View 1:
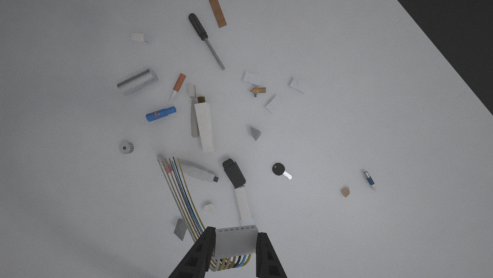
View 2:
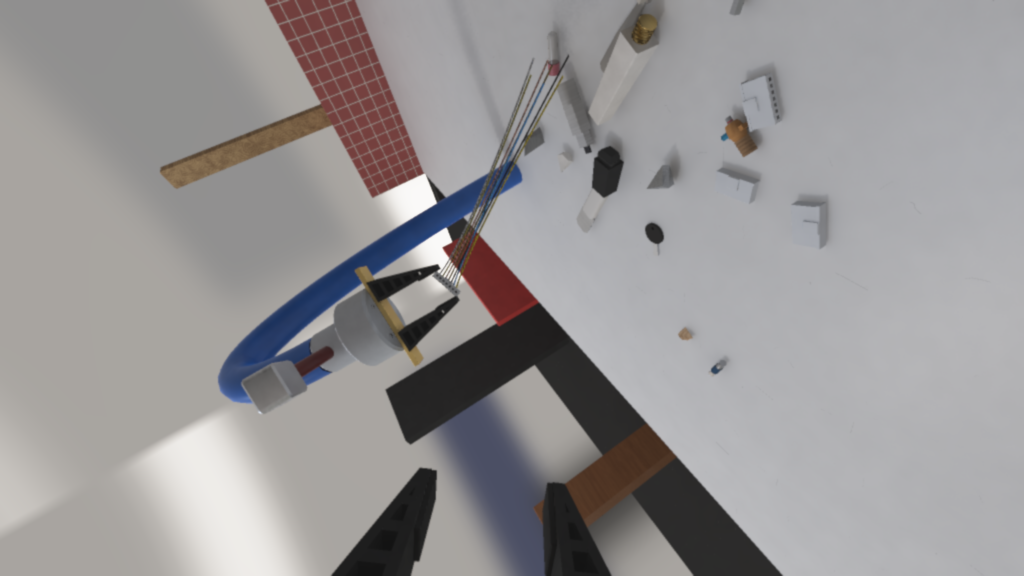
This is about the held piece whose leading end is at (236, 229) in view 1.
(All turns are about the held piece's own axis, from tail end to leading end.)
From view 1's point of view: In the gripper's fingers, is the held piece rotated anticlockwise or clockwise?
Anticlockwise
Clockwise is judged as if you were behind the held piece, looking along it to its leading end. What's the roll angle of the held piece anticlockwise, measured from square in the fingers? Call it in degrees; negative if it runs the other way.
-18.1
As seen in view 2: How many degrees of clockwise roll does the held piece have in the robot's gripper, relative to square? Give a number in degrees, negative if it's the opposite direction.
-18.1
